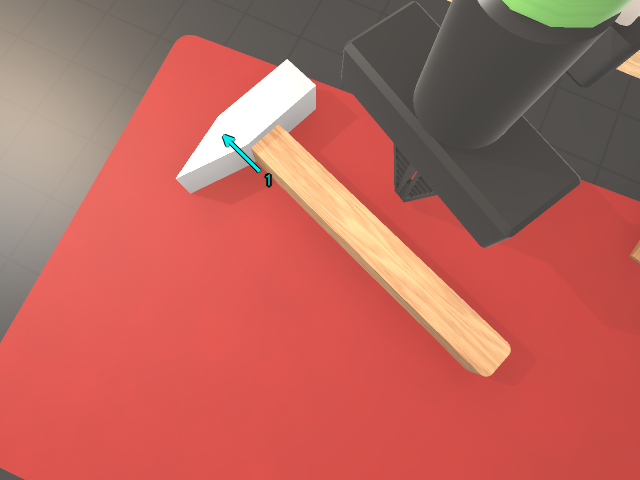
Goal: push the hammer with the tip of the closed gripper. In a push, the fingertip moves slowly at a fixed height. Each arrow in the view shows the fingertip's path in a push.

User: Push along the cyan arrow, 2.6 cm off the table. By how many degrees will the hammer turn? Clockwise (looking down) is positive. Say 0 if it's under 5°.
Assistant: 20
